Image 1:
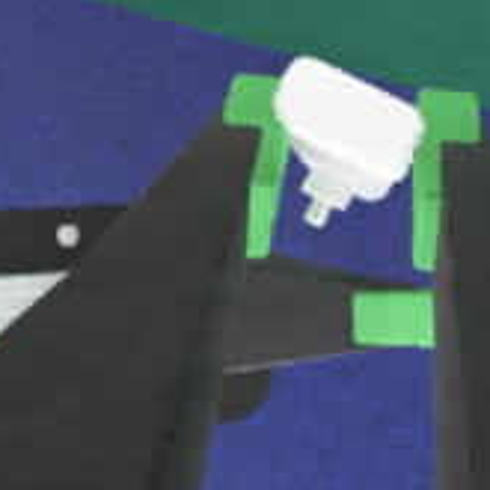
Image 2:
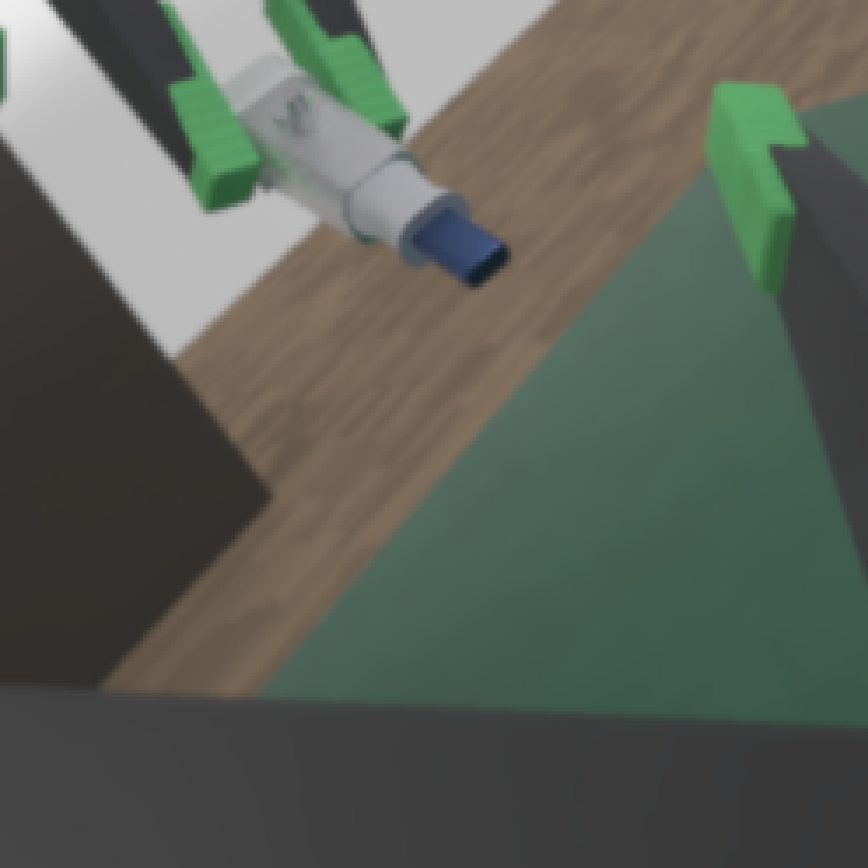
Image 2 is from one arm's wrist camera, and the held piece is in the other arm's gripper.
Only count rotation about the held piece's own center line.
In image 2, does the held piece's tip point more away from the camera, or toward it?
Toward

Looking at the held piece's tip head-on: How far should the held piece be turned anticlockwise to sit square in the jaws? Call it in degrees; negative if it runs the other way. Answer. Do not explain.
-22

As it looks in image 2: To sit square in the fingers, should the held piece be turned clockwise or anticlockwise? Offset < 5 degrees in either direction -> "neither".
Clockwise
